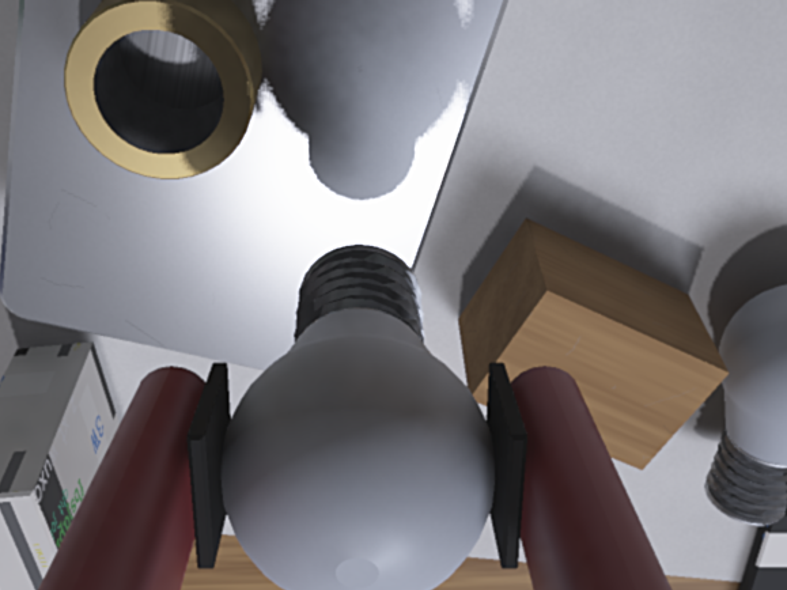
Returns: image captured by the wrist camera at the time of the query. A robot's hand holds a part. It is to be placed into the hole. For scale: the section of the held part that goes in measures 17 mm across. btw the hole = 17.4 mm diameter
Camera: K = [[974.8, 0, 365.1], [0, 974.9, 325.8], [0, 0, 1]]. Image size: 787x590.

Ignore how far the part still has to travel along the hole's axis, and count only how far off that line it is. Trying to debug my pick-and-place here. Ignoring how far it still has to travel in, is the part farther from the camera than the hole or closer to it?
Farther
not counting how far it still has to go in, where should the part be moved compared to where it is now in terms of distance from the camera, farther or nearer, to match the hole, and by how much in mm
nearer, 17.3 mm
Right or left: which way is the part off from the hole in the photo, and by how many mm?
Right, 31.8 mm
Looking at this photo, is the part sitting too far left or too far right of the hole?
It's sitting too far right.
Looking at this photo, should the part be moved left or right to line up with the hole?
It should be moved left.
